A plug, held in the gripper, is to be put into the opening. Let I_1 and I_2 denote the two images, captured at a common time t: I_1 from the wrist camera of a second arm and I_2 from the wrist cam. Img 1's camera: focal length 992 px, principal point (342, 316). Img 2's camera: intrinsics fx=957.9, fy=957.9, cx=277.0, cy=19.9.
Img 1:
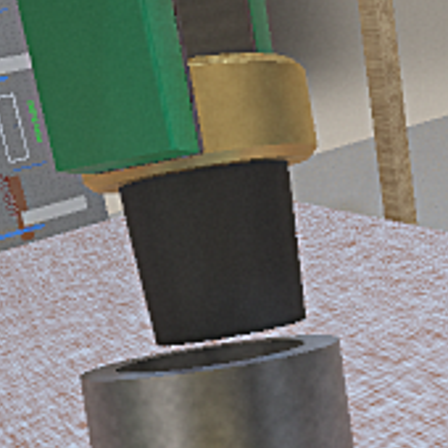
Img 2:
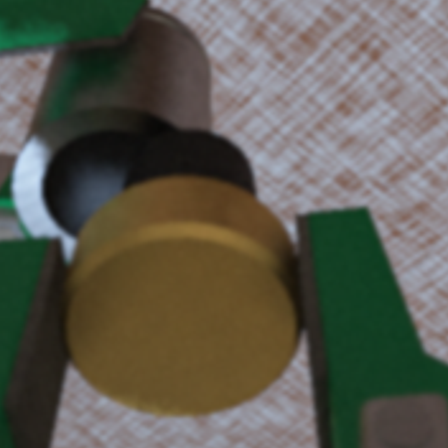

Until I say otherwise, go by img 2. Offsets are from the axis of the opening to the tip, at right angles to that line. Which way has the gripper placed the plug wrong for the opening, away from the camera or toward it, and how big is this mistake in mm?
Toward the camera, 3 mm.
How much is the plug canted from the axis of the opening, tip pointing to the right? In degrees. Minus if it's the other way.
1
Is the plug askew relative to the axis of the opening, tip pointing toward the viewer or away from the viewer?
Away
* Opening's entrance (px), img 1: (211, 355)
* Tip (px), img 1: (232, 331)
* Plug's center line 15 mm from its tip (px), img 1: (207, 194)
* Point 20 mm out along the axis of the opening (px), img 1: (182, 152)
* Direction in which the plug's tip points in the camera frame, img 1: [0.17, 0.98, 0.08]
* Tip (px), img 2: (190, 184)
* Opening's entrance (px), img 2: (113, 191)
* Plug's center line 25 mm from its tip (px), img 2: (182, 316)
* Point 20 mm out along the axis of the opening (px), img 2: (97, 297)
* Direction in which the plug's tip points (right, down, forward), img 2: [-0.05, -0.39, 0.92]
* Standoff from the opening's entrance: 1 mm
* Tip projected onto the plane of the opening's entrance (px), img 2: (191, 178)
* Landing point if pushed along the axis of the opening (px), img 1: (233, 343)
